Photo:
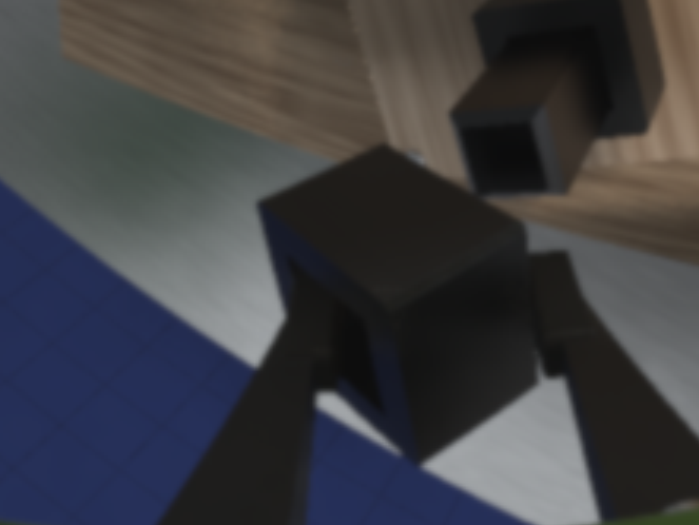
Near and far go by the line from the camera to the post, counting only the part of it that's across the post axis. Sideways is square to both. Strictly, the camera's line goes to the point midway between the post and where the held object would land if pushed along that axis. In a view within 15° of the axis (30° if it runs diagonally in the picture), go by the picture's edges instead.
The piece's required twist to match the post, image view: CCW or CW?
CCW

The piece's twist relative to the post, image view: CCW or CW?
CW

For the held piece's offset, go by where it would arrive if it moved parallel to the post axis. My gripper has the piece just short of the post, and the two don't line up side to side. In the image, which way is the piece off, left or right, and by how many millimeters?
Right, 3 mm

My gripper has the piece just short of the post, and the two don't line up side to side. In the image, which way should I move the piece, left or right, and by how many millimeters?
Left, 3 mm

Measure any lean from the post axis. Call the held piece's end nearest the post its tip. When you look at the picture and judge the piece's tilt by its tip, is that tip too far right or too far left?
The tip is too far right.

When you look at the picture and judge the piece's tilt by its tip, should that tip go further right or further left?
The tip should go further left.

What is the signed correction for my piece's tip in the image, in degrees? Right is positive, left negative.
-22.7°

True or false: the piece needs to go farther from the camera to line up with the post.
False

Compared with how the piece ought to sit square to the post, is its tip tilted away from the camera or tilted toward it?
Toward it
